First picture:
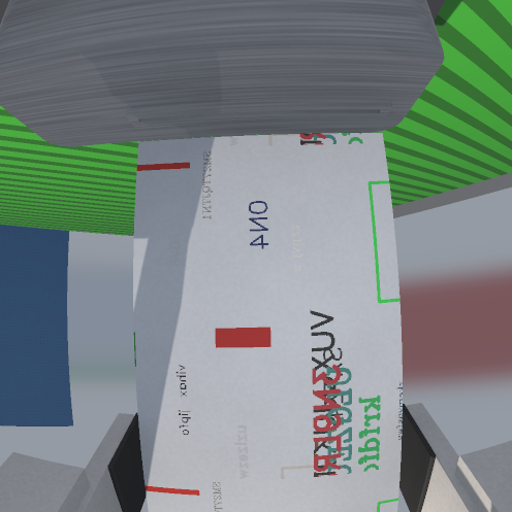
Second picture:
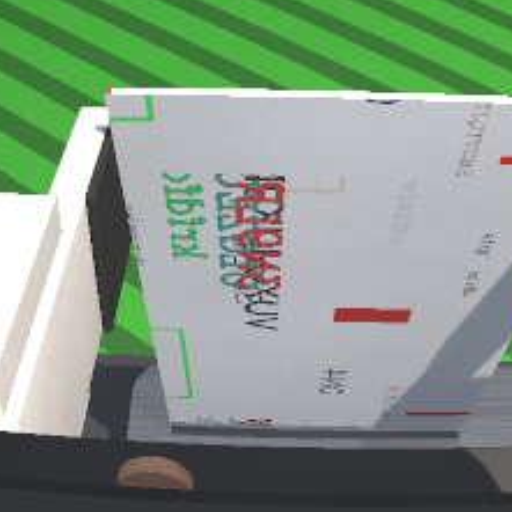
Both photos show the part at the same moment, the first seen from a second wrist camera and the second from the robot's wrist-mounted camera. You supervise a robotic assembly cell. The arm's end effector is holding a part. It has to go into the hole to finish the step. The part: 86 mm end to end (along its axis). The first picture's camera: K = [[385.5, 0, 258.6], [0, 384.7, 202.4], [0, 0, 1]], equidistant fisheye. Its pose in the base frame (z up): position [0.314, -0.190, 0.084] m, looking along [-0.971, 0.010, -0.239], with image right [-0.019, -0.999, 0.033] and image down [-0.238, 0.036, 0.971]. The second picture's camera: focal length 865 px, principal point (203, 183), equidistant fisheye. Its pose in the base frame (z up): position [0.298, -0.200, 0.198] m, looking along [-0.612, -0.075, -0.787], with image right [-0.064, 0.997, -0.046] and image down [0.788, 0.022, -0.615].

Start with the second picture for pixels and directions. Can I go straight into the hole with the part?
Yes. It's lined up and straight, so slide it straight in.
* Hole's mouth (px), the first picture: (259, 113)
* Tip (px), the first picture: (260, 135)
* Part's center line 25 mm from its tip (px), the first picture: (264, 251)
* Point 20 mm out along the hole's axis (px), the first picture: (262, 200)
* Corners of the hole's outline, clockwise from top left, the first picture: (140, 118), (378, 109), (376, 113), (142, 122)
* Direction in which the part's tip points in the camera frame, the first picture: [-0.03, -0.97, 0.24]
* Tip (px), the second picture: (318, 424)
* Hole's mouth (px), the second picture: (316, 434)
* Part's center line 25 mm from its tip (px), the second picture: (328, 365)
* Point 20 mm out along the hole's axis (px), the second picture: (324, 391)
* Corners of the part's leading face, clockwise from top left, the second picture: (178, 417), (455, 422), (455, 427), (177, 422)
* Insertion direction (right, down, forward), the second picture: [0.05, 0.62, 0.79]
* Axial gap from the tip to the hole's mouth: 5 mm
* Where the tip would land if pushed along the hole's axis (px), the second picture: (316, 435)
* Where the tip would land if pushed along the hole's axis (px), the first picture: (259, 113)

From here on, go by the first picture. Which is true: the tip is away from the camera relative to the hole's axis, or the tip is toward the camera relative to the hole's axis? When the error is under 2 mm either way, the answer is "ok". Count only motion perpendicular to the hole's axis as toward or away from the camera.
ok
